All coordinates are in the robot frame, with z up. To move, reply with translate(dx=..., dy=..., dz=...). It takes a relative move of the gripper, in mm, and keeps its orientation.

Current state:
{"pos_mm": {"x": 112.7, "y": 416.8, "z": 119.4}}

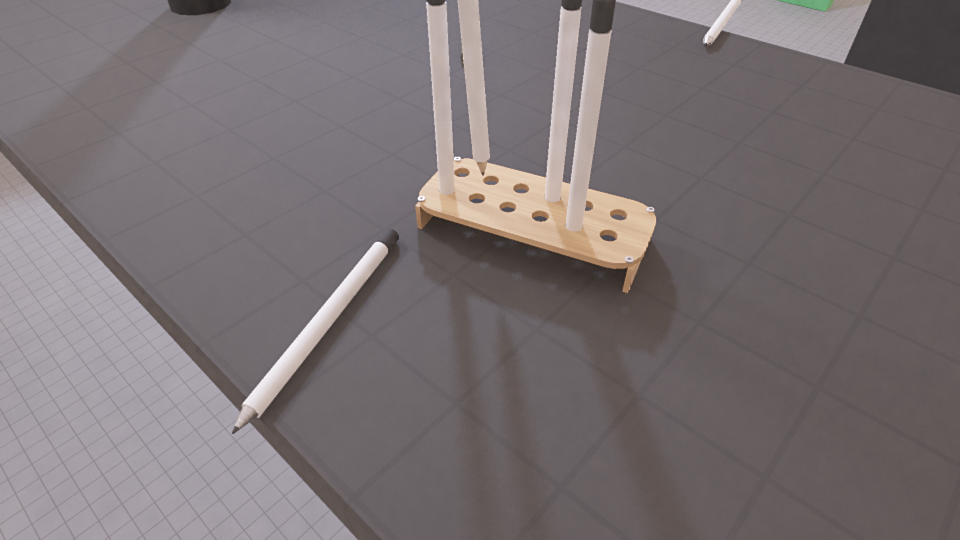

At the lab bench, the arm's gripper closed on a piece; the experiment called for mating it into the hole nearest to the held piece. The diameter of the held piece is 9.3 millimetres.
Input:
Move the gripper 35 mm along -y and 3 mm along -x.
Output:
translate(dx=-3.0, dy=-35.0, dz=0.0)
